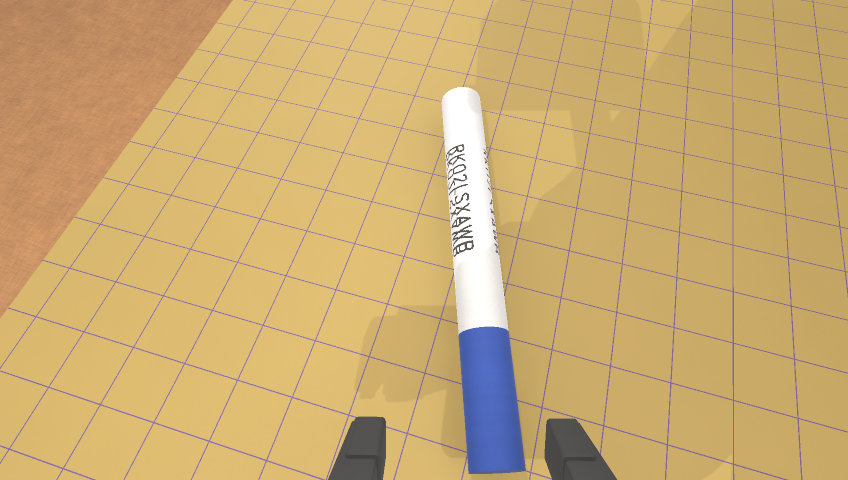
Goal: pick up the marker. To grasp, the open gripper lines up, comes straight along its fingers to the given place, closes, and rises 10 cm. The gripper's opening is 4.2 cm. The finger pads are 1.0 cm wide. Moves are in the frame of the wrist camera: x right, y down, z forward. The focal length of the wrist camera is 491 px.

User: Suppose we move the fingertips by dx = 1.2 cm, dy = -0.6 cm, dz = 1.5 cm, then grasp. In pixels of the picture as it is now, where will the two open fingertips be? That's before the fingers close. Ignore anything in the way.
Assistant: [431, 398] and [573, 399]

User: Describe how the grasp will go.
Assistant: It's held firmly, and lifts cleanly.

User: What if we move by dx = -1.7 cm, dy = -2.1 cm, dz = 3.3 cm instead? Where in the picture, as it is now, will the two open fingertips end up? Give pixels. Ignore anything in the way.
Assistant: [343, 335] and [470, 336]

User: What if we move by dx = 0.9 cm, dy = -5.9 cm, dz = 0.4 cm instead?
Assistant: [418, 217] and [572, 218]
